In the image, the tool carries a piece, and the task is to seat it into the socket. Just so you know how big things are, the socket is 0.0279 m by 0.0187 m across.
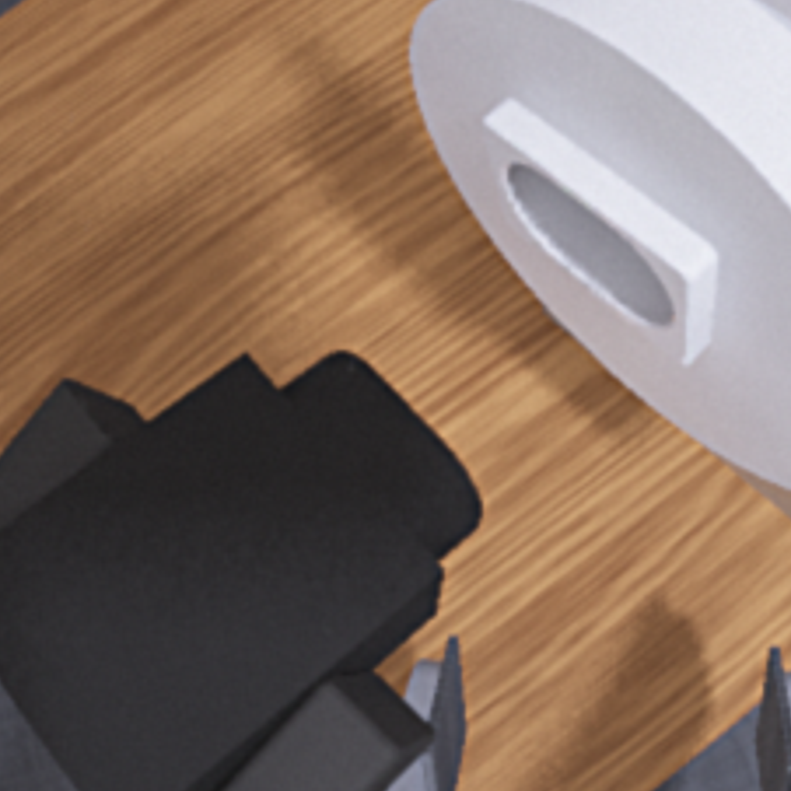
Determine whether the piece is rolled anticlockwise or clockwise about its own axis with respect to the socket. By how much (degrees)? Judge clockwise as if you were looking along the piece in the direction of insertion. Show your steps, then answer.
Across its tip, its midline runs from (337, 363) to (482, 514)
Matched to the socket, that would run from (337, 369) to (483, 508)
So it's rolled about 6° clockwise
=> 6 deg clockwise
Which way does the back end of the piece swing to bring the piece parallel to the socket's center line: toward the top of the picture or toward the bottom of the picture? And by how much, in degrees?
6 deg down
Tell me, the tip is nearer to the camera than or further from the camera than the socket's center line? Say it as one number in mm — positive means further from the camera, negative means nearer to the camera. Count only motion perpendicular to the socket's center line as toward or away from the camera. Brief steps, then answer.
Tip at (406, 436), socket at (585, 247)
Gap along the axis ≈ 31.4 mm
Pushed straight in, it lands at (607, 246)
Its miss has a component of 17.0 px nearer to the camera
Scale that way ≈ 2.88 px/mm
Offset = 17.0 / 2.88 = 5.9 mm
=> -5.9
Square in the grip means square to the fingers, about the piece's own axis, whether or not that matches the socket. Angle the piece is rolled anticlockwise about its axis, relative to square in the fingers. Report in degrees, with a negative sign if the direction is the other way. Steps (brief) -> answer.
Across its tip, its midline runs from (337, 363) to (482, 514)
Square in the fingers, that would run from (337, 363) to (482, 513)
So it's rolled about 0°
=> 0
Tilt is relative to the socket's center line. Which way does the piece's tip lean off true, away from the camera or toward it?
Away
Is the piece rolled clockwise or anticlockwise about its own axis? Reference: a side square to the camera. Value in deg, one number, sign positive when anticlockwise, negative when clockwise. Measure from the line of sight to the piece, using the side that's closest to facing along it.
19
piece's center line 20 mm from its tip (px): (261, 551)
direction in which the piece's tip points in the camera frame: [0.66, -0.53, 0.54]
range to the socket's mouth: 12.1 cm
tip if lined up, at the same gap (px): (392, 428)
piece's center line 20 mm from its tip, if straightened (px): (273, 565)
